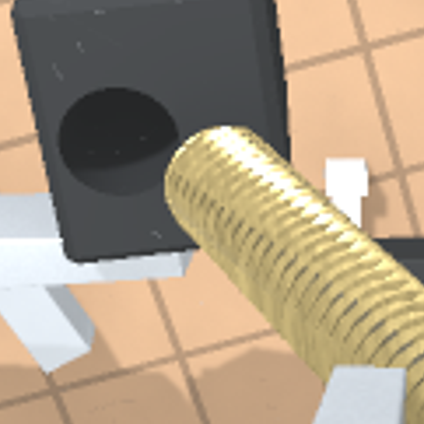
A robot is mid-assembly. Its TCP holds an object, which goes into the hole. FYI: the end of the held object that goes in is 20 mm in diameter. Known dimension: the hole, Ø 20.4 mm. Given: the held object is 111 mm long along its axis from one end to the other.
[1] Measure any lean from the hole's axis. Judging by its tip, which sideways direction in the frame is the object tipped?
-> Left

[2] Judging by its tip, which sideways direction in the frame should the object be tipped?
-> Right

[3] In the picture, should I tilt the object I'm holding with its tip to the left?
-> No

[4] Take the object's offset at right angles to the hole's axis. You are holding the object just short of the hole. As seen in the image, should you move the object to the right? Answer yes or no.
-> No

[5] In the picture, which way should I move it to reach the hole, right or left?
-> left

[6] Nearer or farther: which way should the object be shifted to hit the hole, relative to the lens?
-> Nearer

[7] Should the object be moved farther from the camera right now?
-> No
